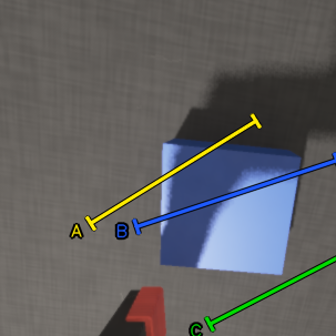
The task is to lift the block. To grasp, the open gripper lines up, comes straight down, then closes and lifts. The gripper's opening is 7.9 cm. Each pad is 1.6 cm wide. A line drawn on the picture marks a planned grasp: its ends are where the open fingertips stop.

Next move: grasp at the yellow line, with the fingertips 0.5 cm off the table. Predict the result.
It slips out as the fingers close.
